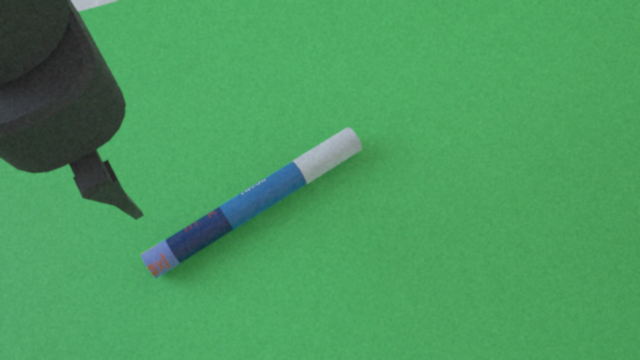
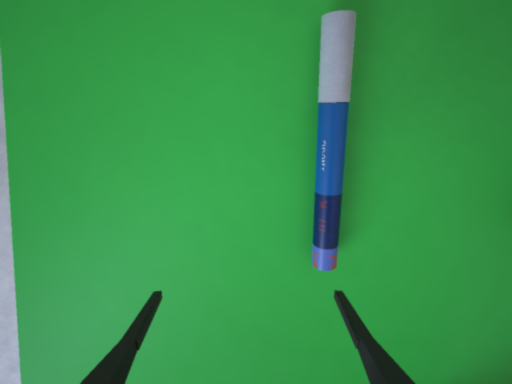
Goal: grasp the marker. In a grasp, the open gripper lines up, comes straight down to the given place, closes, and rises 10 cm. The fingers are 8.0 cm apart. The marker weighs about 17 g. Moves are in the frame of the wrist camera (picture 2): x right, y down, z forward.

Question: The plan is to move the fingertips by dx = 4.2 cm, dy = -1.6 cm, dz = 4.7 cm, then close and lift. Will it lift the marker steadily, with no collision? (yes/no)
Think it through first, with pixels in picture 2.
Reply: Open fingertips: (254, 240) and (378, 241)
Their height above the table: 0.6 cm
Way in: clear.
The fingers overlap it by 1.0 cm from their tips.
Width at the pads: 1.5 cm
Once gripped, the pads press on it head-on.
Weight: about 17 g
Center of mass: (330, 157), 5.5 cm horizontally from the middle of where it's gripped
The pads can hold that.
Answer: yes
